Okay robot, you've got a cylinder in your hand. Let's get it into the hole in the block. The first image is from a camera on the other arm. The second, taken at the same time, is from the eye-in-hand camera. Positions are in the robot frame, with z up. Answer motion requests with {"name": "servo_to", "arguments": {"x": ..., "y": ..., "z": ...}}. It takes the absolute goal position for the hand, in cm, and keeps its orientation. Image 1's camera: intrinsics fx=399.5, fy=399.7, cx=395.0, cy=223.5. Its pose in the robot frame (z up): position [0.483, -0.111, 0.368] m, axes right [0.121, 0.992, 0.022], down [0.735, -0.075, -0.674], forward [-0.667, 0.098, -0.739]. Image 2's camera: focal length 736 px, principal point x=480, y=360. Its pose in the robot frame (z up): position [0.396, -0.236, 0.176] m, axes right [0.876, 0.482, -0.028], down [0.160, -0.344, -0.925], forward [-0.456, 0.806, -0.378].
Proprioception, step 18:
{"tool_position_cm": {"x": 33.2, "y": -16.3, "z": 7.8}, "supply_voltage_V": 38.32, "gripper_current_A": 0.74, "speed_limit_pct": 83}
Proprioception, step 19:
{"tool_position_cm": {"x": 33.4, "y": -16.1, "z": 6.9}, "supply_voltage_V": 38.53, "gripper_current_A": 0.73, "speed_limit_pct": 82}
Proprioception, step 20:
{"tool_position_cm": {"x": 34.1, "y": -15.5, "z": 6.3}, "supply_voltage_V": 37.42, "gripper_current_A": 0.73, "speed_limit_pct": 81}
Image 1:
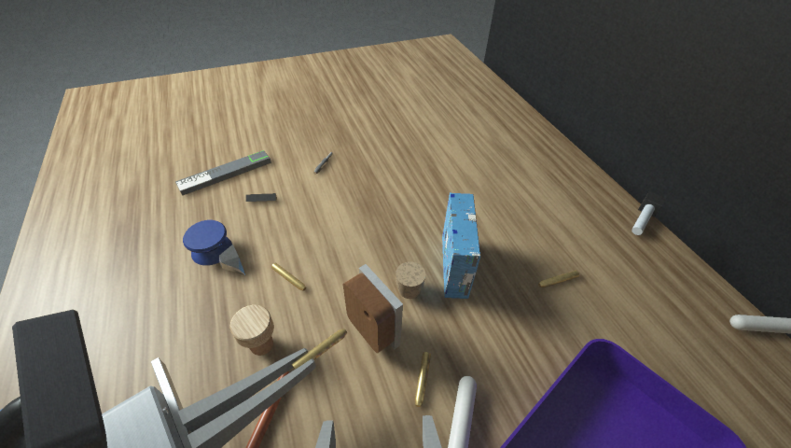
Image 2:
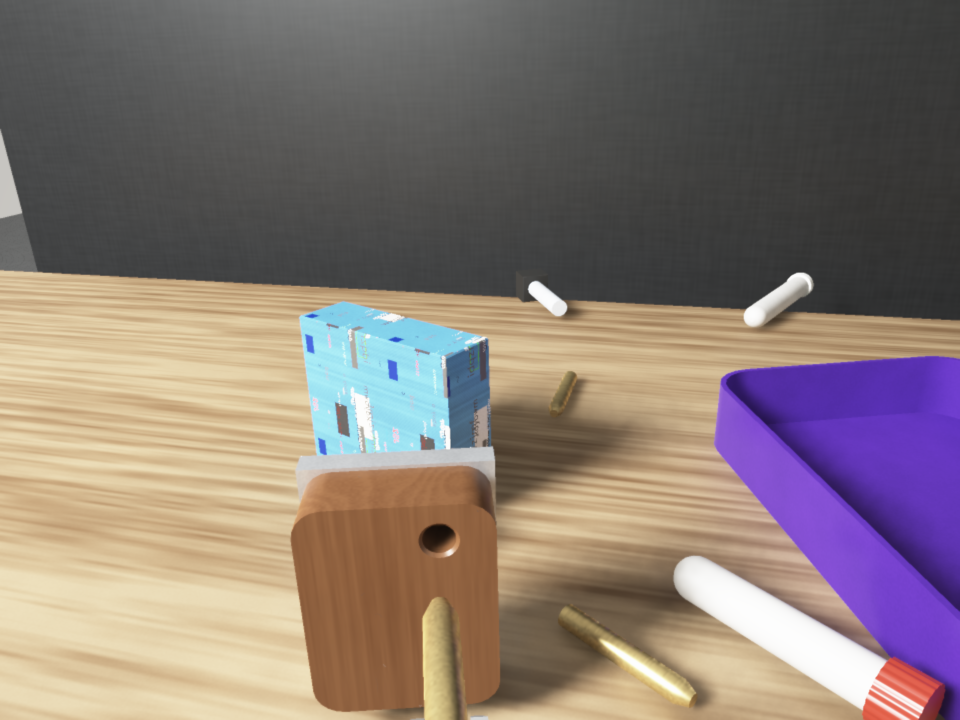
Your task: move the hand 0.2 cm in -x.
{"name": "servo_to", "arguments": {"x": 33.9, "y": -15.5, "z": 6.3}}

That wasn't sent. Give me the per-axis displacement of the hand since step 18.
{"x": 0.9, "y": 0.8, "z": -1.5}
